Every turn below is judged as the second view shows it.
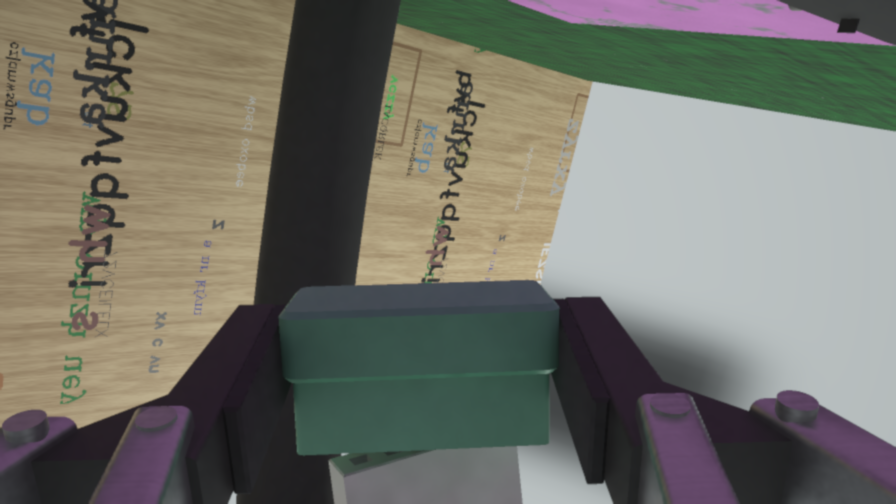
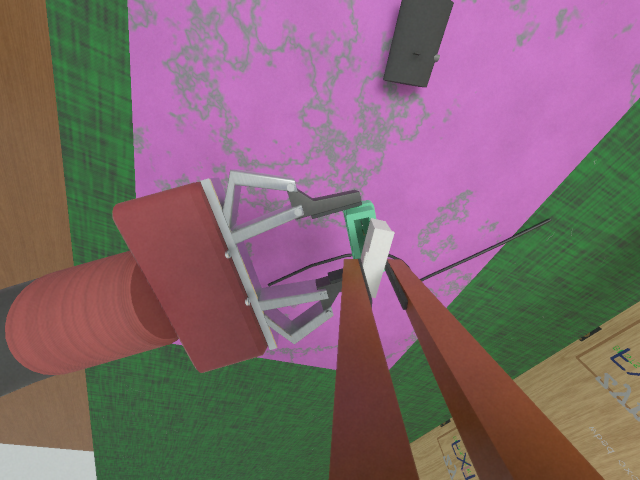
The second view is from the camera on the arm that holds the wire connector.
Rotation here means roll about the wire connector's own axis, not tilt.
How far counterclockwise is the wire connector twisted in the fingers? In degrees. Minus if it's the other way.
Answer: -11
